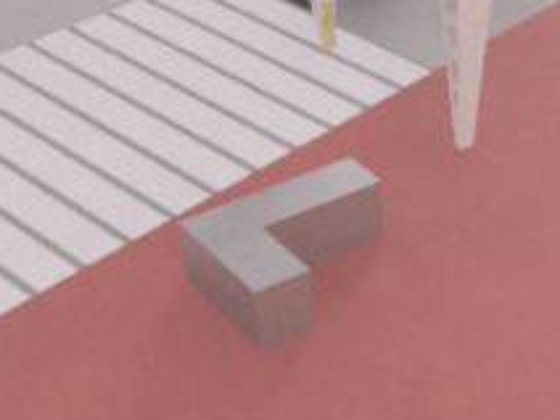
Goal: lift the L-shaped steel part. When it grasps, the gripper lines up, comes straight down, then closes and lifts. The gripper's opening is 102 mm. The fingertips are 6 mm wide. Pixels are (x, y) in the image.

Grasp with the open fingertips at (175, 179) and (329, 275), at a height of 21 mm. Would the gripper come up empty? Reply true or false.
false
